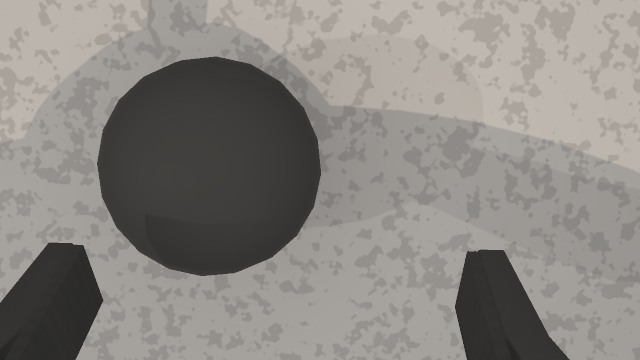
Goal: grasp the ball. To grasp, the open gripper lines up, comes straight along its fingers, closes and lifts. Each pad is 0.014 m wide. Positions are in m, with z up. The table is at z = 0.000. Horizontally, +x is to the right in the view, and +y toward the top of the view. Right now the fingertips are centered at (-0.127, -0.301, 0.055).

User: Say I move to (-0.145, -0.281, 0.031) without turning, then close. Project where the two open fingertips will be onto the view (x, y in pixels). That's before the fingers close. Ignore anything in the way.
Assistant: (57, 153) and (353, 157)

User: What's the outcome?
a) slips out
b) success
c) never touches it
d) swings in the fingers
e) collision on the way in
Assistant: b
